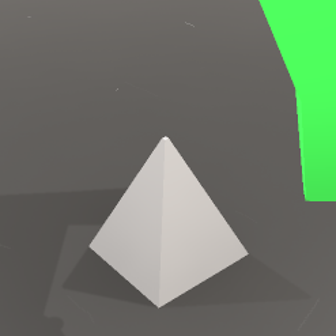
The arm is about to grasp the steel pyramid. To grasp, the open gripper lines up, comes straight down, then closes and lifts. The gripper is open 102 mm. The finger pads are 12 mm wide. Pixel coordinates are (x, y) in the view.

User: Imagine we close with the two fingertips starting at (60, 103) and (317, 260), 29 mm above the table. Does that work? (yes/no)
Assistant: yes
